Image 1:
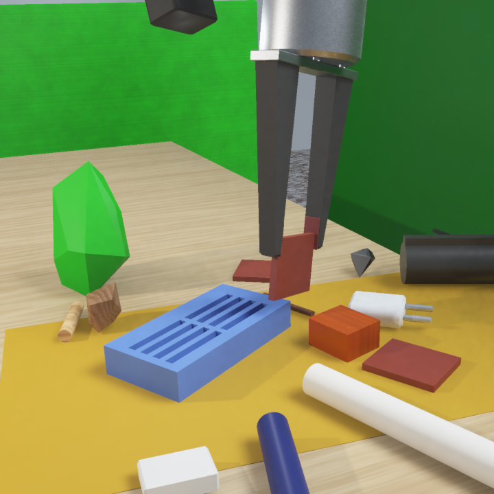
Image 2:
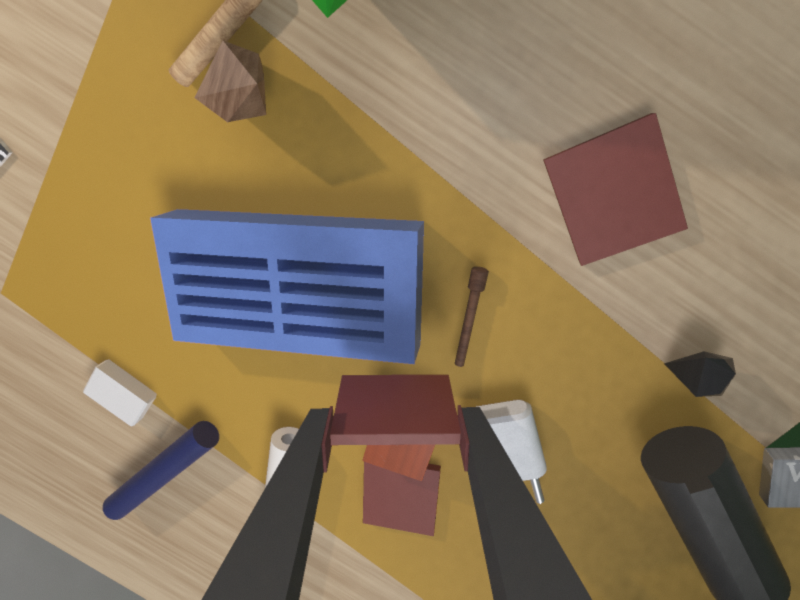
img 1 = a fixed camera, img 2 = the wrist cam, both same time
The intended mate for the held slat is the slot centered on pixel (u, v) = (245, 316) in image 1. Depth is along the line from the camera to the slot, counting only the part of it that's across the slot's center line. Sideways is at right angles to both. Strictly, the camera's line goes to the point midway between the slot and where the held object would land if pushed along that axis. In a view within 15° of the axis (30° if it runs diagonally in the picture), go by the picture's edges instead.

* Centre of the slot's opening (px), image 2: (332, 332)
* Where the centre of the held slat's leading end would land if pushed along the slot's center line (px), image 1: (289, 305)
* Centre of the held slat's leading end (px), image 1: (289, 295)

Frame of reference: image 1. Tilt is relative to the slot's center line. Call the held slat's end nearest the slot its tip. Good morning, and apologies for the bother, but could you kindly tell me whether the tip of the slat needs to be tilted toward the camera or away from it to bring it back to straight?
Away

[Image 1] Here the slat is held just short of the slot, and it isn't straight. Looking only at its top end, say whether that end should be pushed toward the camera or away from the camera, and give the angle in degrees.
Toward the camera, 9.4°
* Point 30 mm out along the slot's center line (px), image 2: (308, 366)
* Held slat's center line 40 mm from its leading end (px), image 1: (294, 236)
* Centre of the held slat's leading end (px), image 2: (395, 379)

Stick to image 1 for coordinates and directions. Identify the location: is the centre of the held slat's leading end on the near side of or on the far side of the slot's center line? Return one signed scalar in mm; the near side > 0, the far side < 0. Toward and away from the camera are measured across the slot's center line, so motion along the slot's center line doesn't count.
-16
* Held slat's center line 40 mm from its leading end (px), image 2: (395, 438)
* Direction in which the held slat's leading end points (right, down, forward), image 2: [-0.01, -0.36, 0.93]
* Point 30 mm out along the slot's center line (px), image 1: (243, 273)

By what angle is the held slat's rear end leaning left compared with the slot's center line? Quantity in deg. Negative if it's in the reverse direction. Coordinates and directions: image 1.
-5.8

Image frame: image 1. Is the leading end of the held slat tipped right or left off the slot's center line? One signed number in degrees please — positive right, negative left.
-5.8
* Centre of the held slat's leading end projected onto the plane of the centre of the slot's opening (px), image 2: (398, 370)
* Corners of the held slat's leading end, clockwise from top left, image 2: (341, 374), (448, 374), (448, 383), (342, 384)

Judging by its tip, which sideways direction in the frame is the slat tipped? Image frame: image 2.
Left

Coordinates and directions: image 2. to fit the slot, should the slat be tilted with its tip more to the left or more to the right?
right

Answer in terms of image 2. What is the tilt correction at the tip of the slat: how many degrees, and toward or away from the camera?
5.3° toward the camera

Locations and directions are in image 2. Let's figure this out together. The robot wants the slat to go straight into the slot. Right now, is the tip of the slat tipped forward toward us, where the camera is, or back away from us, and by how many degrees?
Back away from us, 5.3 degrees.
